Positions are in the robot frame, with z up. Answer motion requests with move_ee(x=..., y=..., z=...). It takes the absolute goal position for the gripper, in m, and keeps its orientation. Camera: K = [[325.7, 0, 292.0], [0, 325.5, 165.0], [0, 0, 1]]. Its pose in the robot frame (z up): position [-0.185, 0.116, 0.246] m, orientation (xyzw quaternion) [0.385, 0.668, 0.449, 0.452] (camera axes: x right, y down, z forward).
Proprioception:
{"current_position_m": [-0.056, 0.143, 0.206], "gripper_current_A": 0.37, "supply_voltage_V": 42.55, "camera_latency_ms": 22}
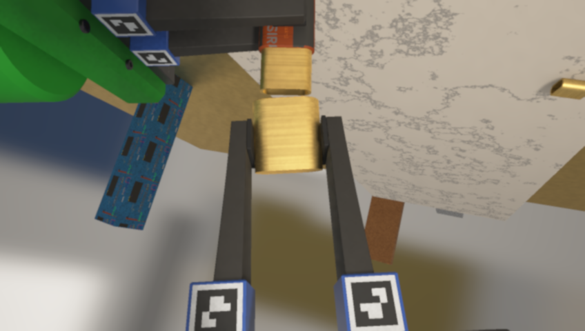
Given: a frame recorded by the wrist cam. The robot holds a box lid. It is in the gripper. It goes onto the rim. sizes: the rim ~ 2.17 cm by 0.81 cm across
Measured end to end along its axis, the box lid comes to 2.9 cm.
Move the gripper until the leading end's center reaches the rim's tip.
move_ee(x=-0.056, y=0.142, z=0.202)
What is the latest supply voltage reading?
42.55 V
